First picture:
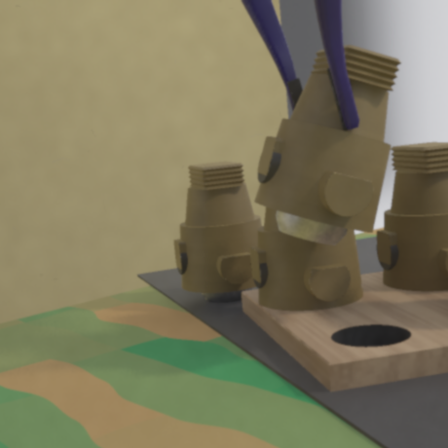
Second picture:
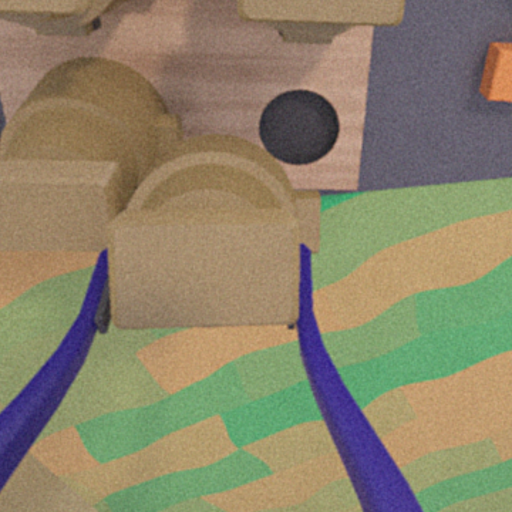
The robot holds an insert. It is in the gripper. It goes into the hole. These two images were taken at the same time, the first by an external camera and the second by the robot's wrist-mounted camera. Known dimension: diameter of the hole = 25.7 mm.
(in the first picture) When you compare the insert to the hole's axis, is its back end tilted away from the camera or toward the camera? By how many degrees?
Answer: 4 degrees away

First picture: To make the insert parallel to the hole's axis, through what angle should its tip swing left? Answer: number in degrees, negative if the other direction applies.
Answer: -19

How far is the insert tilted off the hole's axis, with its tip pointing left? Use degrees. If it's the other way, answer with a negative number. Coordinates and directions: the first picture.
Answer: +19

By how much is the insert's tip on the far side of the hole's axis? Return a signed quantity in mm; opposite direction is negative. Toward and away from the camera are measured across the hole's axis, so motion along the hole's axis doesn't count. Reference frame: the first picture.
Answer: +18.0

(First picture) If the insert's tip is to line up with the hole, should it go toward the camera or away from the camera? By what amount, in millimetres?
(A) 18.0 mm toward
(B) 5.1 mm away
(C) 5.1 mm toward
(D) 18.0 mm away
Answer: A

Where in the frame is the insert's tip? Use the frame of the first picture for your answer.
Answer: (307, 237)

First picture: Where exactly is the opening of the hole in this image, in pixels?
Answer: (370, 335)

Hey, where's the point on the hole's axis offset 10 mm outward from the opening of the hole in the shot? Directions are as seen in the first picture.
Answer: (368, 305)

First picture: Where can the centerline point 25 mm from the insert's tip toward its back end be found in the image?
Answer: (326, 166)

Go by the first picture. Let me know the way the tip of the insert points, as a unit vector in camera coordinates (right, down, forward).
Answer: [-0.24, 0.96, 0.16]

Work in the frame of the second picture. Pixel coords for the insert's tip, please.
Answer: (219, 208)

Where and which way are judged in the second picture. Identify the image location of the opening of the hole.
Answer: (299, 128)

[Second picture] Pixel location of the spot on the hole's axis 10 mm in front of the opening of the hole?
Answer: (300, 141)

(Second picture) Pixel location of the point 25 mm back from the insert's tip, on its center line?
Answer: (215, 227)

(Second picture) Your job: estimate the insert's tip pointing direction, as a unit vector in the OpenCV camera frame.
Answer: [-0.12, -0.20, 0.97]

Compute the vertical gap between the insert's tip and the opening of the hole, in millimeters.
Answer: 30.9

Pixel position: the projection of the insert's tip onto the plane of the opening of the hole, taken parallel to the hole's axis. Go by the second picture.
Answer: (226, 160)

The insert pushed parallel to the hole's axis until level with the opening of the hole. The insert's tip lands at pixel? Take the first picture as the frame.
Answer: (314, 323)

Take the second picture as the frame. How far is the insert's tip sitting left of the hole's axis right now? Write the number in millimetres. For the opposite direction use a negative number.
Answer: +23.1
